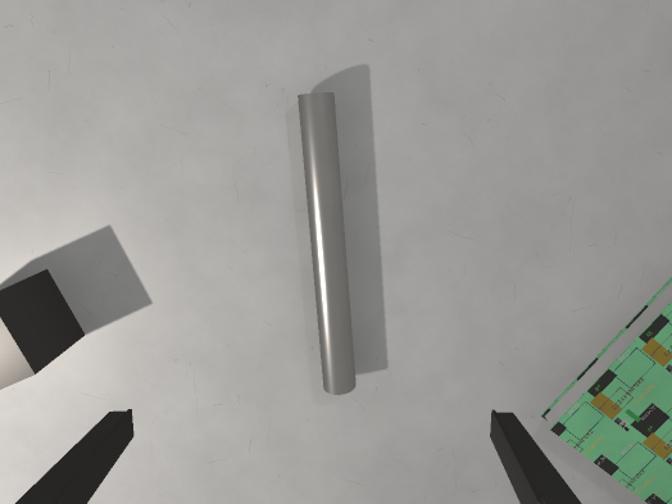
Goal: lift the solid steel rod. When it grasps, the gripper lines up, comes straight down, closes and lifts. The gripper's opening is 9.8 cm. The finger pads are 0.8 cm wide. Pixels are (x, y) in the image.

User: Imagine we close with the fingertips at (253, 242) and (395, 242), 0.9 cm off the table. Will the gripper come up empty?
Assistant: No.
